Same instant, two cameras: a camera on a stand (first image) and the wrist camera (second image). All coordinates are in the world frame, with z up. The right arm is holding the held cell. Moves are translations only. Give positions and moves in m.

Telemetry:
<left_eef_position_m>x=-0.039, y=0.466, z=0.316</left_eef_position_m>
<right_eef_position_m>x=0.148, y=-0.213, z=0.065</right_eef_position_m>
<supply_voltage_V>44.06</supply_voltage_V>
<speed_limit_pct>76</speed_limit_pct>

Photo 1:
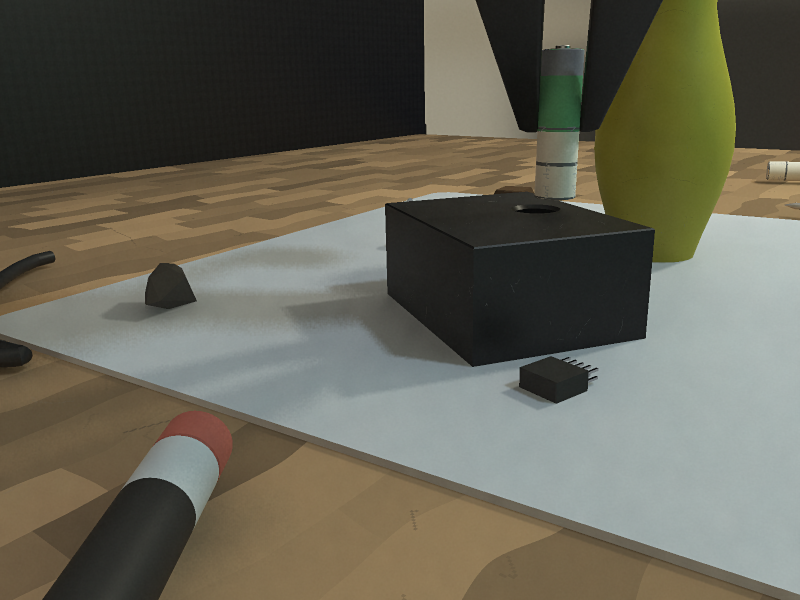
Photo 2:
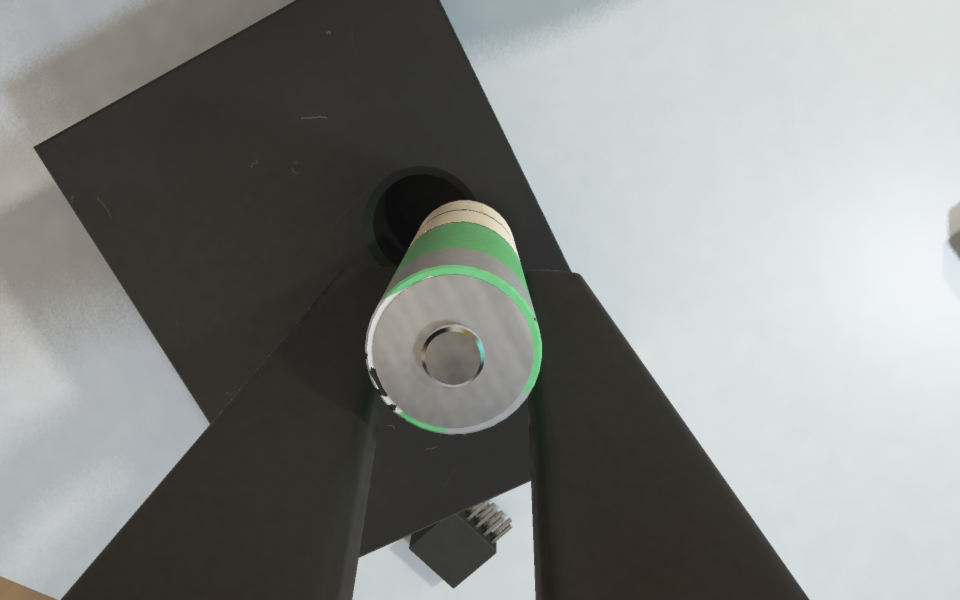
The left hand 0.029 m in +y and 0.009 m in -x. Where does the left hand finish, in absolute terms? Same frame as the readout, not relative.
x=-0.048, y=0.495, z=0.316
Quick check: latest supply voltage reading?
44.06 V
